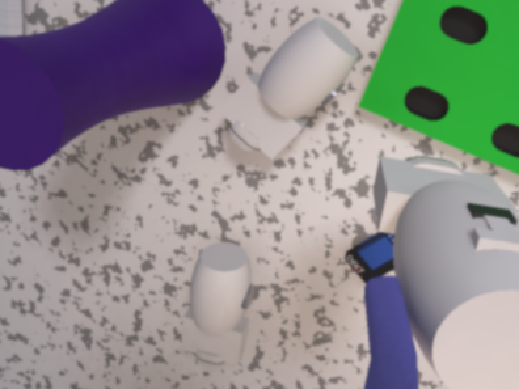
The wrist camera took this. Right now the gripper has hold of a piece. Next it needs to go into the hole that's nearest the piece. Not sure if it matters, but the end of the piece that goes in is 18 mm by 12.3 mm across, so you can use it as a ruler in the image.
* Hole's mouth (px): (426, 103)
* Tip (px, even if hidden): (427, 173)
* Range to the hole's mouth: 19.0 cm
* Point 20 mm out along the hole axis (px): (426, 121)
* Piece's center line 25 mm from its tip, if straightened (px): (427, 224)
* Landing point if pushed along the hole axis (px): (428, 103)

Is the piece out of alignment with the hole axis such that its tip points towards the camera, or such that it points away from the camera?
Away

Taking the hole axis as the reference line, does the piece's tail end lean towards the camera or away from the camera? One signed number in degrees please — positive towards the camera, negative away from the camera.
3

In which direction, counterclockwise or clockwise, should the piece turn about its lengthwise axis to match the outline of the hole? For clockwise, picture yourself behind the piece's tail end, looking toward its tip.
Clockwise

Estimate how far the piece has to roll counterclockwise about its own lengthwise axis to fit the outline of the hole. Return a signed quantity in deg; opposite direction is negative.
-11

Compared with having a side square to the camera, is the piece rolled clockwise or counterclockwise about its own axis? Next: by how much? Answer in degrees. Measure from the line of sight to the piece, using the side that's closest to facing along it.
35 deg clockwise

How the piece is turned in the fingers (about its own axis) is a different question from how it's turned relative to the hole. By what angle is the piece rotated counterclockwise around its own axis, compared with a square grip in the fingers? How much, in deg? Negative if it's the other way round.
-14

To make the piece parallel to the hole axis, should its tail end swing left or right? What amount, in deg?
11 deg left

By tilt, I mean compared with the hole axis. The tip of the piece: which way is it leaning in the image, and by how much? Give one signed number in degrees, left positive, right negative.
11°

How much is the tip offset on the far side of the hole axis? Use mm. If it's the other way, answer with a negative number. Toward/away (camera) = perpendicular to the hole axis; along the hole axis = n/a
0

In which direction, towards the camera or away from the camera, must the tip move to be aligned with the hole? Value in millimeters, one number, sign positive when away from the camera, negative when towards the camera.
0
